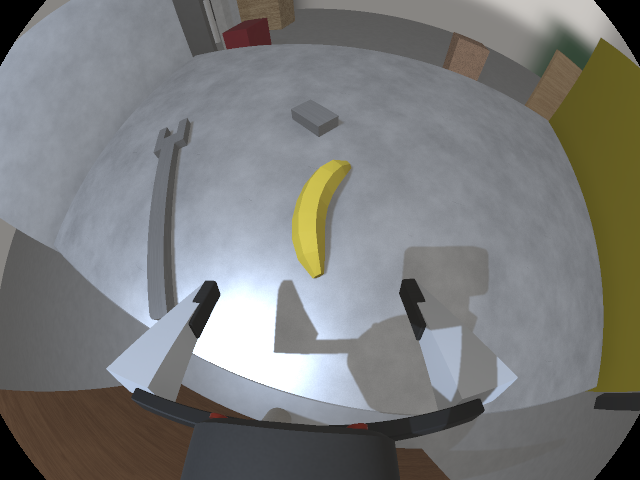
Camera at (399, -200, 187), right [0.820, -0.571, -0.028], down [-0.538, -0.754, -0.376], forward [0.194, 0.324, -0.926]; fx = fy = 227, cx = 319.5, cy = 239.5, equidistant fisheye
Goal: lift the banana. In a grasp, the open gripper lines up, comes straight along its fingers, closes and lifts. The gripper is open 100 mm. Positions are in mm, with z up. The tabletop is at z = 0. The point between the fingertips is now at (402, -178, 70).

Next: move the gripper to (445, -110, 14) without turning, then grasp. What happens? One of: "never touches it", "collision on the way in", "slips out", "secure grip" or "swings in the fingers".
secure grip

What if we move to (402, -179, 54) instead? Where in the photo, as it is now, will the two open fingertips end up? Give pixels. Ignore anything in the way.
(229, 292) and (392, 291)

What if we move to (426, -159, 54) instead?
(246, 248) and (400, 245)

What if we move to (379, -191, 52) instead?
(212, 327) and (374, 331)

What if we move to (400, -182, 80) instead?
(209, 292) and (407, 291)
